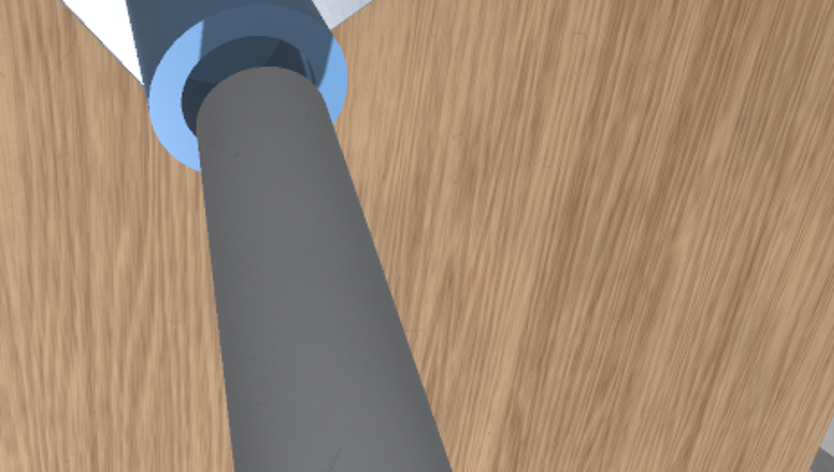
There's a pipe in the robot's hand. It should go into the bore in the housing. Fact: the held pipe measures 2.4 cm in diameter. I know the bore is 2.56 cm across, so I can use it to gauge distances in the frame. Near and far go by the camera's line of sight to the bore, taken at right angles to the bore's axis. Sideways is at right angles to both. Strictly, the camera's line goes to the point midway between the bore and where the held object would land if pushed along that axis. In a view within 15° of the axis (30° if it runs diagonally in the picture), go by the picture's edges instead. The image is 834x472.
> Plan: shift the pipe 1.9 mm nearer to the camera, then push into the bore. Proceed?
No. Tilt the pipe's tail end 4.9 degrees to the right and 2.6 degrees further from the camera, pivoting on its tip. Then make that move, and guide it straight in.
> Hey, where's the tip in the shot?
(261, 124)
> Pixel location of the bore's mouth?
(248, 96)
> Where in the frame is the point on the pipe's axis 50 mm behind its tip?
(305, 320)
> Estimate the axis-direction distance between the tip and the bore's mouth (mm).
7.2 mm
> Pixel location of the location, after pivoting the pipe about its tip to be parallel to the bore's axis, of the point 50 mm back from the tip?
(339, 322)
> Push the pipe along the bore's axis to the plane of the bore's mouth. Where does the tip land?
(253, 103)
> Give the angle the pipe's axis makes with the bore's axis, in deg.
5.5 degrees
